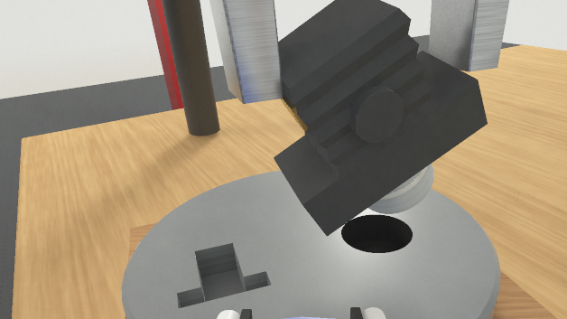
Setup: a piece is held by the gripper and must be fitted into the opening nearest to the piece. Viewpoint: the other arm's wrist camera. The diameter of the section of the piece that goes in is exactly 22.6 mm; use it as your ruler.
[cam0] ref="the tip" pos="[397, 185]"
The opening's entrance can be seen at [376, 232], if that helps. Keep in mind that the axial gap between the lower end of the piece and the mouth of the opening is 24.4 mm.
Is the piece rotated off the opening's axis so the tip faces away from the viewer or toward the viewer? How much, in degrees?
away, 22 deg
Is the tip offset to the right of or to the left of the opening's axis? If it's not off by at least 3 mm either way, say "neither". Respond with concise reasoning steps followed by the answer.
Tip at [397, 185], opening at [376, 232]
Gap along the axis ≈ 24.4 mm
Pushed straight in, it lands at [392, 251]
Its miss has a component of 17.3 px to the right
Scale that way ≈ 2.97 px/mm
Offset = 17.3 / 2.97 = 5.8 mm
=> right
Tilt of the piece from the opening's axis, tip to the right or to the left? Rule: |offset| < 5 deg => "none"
right
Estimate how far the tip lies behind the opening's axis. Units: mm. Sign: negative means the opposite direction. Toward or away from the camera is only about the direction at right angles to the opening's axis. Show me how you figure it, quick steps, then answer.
Tip at [397, 185], opening at [376, 232]
Gap along the axis ≈ 24.4 mm
Pushed straight in, it lands at [392, 251]
Its miss has a component of 18.2 px toward the viewer
Scale that way ≈ 1.64 px/mm
Offset = 18.2 / 1.64 = 11.1 mm
=> -11.1
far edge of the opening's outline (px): [378, 214]
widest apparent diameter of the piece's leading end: 73 px
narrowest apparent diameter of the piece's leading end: 51 px
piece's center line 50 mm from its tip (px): [324, 37]
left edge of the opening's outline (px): [341, 230]
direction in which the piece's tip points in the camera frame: [0.44, 0.57, 0.69]
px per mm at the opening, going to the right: 2.9
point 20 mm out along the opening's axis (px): [378, 181]
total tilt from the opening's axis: 30 deg
